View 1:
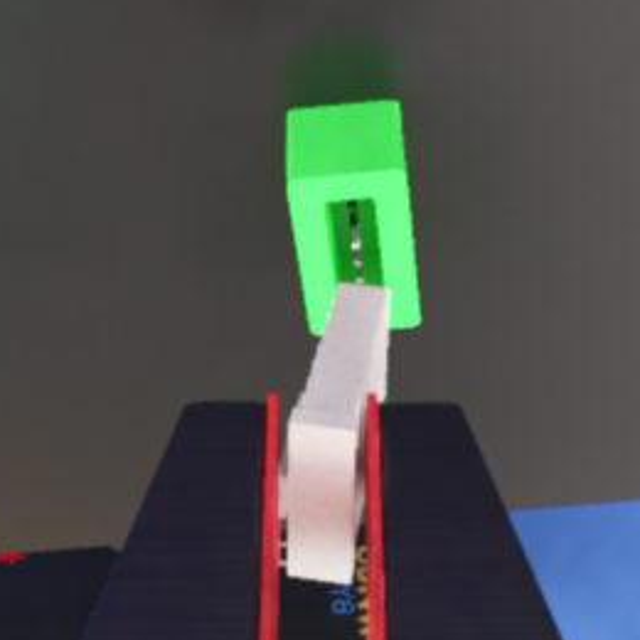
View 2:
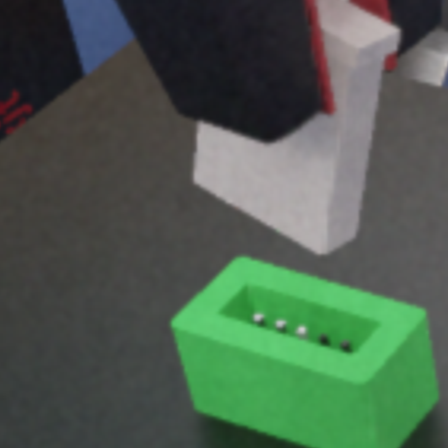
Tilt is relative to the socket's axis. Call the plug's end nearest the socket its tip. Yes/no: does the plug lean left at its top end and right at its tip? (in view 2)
no
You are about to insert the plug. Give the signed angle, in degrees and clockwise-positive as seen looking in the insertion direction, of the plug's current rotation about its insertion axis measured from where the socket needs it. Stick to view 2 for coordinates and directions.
+6.5°
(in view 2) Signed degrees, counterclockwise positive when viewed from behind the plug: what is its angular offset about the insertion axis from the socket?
-6.5
